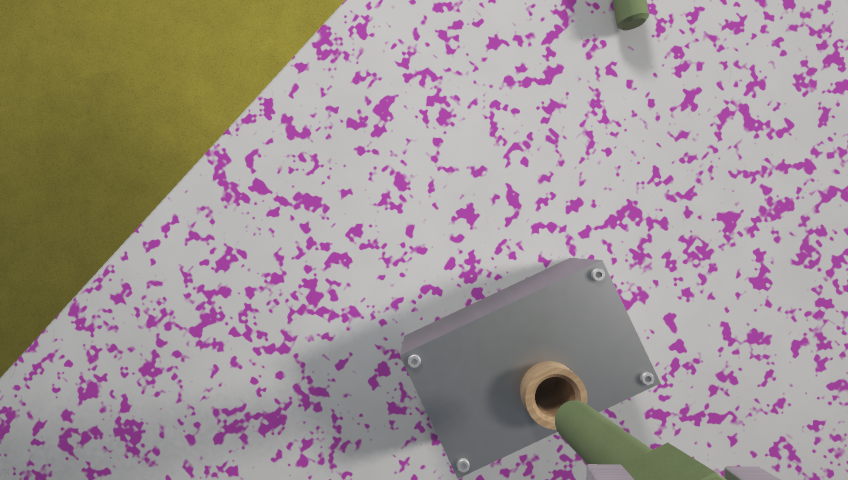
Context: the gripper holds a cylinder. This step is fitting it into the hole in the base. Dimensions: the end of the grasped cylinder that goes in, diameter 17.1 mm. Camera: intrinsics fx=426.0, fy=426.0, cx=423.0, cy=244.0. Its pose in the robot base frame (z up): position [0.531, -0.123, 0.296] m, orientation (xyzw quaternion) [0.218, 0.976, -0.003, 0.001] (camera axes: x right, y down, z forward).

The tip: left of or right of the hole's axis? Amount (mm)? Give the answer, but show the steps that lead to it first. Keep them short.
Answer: Tip at (574, 420), hole at (556, 398)
Gap along the axis ≈ 23.9 mm
Pushed straight in, it lands at (556, 399)
Its miss has a component of 0.0 px left
Scale that way ≈ 2.11 px/mm
Offset = 0.0 / 2.11 = 0.0 mm
So: 0.0 mm
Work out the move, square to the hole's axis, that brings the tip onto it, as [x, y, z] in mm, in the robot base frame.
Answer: [-0.3, -0.5, 0.0]
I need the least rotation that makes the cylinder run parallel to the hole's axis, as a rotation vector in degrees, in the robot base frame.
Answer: [-6, 2, 0]
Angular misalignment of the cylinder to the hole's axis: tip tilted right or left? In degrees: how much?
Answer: Right, 1°
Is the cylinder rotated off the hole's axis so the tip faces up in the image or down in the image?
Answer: Down
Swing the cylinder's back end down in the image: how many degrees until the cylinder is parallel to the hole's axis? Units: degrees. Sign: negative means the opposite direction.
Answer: 6
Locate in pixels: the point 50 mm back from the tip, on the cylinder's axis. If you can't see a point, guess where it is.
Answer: (630, 468)
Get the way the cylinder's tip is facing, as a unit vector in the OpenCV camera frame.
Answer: [0.01, 0.12, 0.99]
